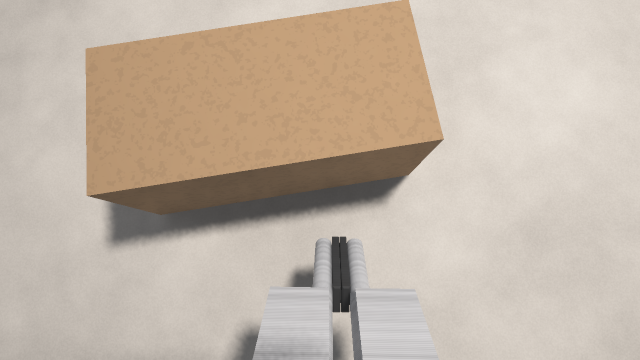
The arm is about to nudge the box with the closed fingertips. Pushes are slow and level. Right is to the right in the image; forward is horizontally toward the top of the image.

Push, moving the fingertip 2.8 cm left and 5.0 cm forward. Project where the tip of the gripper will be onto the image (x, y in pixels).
[264, 115]

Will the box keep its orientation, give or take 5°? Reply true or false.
true

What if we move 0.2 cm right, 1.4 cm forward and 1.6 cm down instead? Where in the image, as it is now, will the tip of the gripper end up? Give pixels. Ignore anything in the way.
[342, 214]

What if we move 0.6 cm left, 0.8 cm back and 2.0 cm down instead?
[323, 268]

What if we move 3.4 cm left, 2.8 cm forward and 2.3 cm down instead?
[259, 183]

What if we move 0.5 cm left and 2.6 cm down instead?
[324, 249]

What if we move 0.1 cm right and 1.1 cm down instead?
[341, 248]
